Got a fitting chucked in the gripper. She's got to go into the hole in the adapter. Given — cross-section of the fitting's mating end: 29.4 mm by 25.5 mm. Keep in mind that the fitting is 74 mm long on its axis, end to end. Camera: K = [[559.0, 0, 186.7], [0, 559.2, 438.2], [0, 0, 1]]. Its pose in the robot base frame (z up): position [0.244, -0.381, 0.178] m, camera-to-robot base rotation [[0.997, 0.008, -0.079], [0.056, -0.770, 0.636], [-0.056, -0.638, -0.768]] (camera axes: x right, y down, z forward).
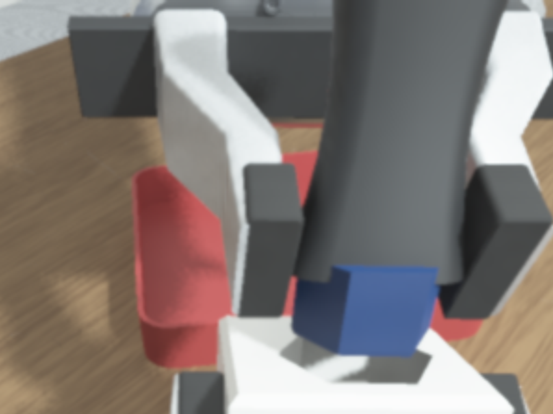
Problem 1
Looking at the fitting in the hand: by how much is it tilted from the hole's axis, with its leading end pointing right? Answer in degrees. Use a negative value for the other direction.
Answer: -0.5
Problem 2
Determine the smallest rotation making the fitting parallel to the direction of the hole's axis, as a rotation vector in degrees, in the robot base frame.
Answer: [0, -1, 0]
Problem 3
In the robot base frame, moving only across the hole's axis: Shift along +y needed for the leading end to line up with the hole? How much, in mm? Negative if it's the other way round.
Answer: 0
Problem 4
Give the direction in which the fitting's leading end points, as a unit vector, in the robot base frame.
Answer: [-0.05, -0.34, -0.94]
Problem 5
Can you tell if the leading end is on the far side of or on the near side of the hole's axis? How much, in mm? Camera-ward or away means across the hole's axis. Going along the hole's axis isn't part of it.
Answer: 0 mm
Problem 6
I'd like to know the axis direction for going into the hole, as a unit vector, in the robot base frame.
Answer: [-0.04, -0.33, -0.94]
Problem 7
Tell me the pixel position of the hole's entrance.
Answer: [355, 355]
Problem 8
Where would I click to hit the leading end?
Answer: [358, 334]
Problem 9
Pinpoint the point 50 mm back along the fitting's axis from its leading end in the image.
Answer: [409, 48]
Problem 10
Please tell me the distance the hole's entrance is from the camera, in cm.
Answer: 12.8 cm
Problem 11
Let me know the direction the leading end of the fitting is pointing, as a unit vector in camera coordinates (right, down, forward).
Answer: [-0.01, 0.86, 0.51]
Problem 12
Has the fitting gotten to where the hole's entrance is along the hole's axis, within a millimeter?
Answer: no
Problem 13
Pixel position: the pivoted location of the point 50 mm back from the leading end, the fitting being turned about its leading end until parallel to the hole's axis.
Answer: [407, 48]
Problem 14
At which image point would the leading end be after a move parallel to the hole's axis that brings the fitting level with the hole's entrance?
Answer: [355, 354]
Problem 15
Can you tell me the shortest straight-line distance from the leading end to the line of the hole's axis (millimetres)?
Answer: 0 mm
